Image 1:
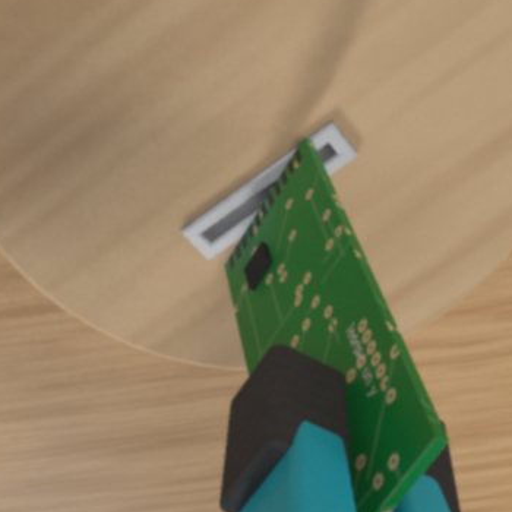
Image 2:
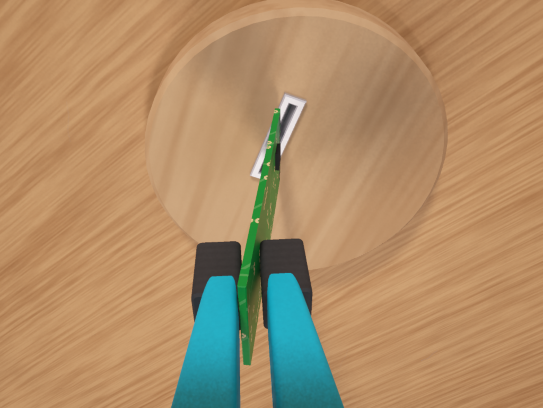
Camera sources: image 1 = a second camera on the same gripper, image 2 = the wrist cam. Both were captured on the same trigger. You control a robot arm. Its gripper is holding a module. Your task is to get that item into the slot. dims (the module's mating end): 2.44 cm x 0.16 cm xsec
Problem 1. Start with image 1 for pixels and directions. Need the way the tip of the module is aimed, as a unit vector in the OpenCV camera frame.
[-0.25, -0.56, 0.79]
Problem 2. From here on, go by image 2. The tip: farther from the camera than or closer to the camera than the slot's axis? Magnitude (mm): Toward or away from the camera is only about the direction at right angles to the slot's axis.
0.3 mm closer
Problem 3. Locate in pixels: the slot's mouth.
(276, 141)
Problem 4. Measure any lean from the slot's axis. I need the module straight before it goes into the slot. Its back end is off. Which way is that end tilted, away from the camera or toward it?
Away from the camera.
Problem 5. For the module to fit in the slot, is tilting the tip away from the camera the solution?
Yes
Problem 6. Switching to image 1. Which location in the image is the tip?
(267, 204)
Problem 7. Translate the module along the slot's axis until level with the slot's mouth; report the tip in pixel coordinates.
(266, 196)
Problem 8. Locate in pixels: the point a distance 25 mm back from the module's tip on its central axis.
(296, 294)
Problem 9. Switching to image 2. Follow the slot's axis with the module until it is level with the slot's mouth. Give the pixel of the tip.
(277, 140)
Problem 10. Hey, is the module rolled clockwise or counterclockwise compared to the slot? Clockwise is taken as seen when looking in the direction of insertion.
Counterclockwise
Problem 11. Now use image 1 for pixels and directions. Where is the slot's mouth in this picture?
(268, 195)
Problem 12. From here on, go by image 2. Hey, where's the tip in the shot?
(277, 145)
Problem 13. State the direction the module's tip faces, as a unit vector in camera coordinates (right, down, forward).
[0.11, -0.63, 0.77]
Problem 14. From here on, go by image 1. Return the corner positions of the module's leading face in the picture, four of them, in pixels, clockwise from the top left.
(303, 136), (312, 140), (232, 268), (223, 264)
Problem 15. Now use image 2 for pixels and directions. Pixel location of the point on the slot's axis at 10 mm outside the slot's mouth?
(278, 158)
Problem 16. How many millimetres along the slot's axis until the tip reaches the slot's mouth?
2.8 mm
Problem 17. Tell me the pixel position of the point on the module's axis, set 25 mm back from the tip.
(268, 196)
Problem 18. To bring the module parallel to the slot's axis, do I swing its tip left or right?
Left
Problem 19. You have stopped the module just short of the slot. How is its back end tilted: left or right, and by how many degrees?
Left, 8°
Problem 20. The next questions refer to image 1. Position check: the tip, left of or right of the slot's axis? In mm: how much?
0.2 mm left
